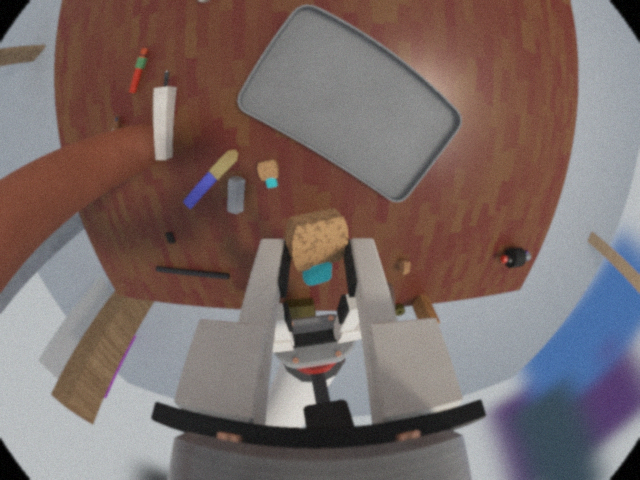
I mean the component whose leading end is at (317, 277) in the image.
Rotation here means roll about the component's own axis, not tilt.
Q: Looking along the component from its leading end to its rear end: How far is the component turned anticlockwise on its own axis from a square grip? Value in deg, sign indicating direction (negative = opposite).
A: -22
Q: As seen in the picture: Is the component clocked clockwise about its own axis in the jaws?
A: no
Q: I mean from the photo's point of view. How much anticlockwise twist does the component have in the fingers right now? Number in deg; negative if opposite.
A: +22
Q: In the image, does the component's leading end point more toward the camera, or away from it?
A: away
